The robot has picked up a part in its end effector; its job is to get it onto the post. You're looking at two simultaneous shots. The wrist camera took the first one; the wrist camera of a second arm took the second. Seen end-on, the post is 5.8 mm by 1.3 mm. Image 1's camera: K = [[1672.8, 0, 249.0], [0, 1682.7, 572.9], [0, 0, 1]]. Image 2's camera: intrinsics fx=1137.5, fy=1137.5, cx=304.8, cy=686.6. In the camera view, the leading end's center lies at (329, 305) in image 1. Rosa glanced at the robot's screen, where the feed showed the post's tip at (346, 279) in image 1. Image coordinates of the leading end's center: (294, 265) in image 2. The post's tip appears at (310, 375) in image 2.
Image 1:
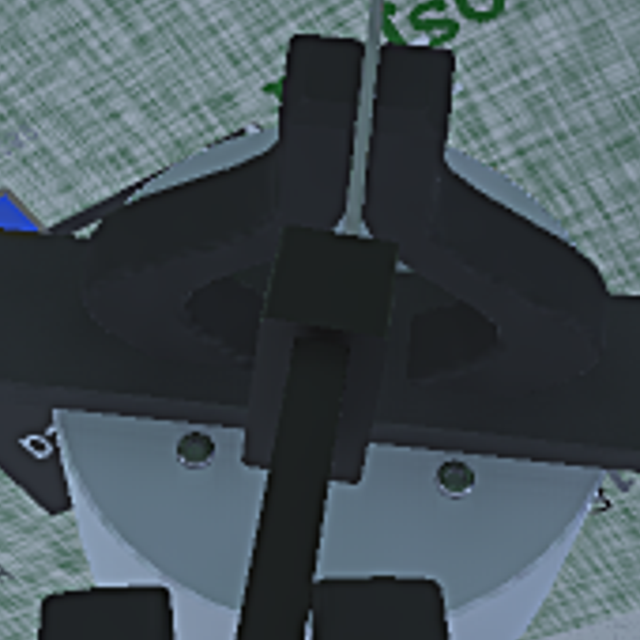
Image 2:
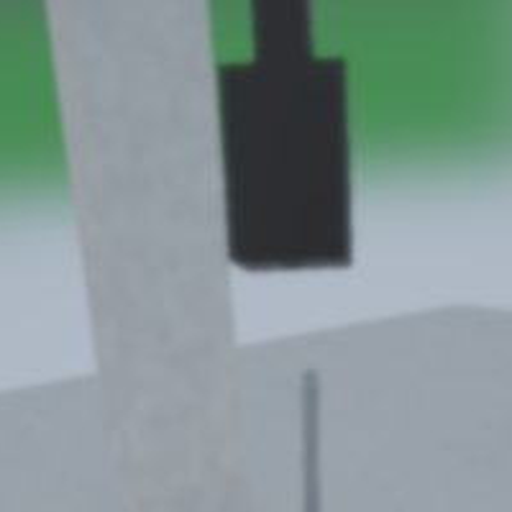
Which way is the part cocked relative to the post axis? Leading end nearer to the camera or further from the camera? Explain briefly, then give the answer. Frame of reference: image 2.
If it were straight, the part would be seen about 84° from end-on
It's seen about 94° from end-on
Its rear end leans 94 - 84 = 10° further from the camera, so its leading end points nearer to the camera
Final answer: nearer

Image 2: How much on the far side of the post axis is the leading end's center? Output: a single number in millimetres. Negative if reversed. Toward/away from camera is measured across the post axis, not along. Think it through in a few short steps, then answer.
Image 2: leading end at (294, 265), post at (310, 375)
Image 1: leading end at (329, 305), post at (346, 279)
Let g be the gap along the axis, d the offset away from image 2's camera, and s the offset to the right in image 2
s ≈ -1.1 mm
In image 2 it looks 8.8 mm out along the axis: 0.98 g + 0.19 d = 8.8
In image 1 it looks 2.3 mm out along the axis: 0.66 g - 0.75 d = 2.3
Solving: g = 8.2 mm, d = 4.1 mm
Final answer: 4.1

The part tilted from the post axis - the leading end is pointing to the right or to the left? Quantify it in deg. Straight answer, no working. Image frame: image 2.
2 deg right

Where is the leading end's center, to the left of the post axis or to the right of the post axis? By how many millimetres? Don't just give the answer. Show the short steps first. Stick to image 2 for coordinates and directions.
Leading end at (294, 265), post at (310, 375)
Gap along the axis ≈ 8.1 mm
Pushed straight on, it lands at (296, 366)
Its miss has a component of 13.4 px to the left
Scale that way ≈ 11.87 px/mm
Offset = 13.4 / 11.87 = 1.1 mm
Final answer: 1.1 mm left
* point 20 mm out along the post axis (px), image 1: (327, 447)
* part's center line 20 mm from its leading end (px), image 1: (303, 454)
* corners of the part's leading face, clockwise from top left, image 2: (227, 263), (351, 257), (353, 268), (245, 273)
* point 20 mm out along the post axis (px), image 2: (306, 103)
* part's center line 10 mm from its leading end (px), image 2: (289, 133)
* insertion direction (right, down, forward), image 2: [0.01, 0.90, 0.44]
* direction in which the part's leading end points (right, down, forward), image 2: [0.04, 0.96, 0.29]
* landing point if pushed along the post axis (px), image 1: (337, 240)
